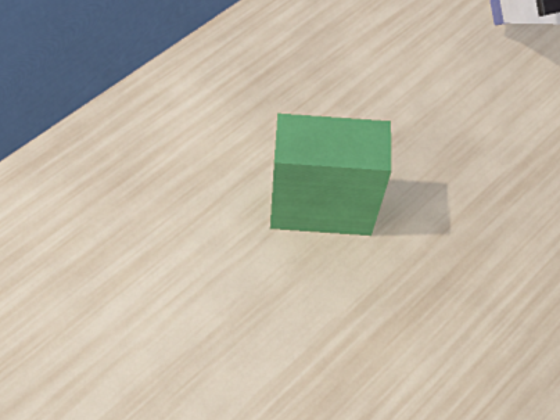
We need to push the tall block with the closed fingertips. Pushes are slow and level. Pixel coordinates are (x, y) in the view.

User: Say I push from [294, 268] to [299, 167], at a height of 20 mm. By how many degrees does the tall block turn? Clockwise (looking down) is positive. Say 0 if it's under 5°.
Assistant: 54
